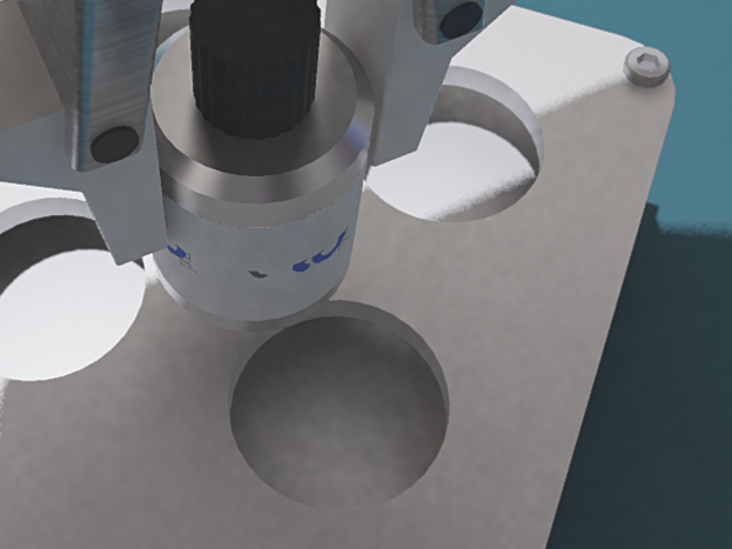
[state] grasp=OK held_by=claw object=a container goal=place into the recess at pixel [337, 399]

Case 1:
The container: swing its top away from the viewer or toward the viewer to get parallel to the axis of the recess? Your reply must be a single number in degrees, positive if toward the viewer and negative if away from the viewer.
0
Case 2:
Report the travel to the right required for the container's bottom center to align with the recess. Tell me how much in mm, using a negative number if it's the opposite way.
10.2
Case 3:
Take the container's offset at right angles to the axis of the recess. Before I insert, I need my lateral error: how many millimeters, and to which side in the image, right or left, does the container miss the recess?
10.2 mm, left
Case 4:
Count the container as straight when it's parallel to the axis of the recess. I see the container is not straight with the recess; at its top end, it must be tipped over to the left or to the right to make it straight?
It must be tipped to the left.
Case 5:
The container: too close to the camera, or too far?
Too far
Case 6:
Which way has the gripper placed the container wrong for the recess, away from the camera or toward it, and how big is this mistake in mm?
Away from the camera, 16.1 mm.
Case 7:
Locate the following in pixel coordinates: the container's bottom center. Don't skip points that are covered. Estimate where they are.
(251, 247)
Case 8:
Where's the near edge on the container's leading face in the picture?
(253, 323)
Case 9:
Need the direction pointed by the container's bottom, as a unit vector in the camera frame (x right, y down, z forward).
[-0.01, 0.57, 0.82]
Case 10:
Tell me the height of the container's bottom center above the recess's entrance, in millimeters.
12.9 mm
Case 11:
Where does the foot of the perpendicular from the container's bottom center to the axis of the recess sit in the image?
(338, 358)
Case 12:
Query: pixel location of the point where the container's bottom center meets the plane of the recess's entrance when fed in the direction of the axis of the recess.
(256, 292)
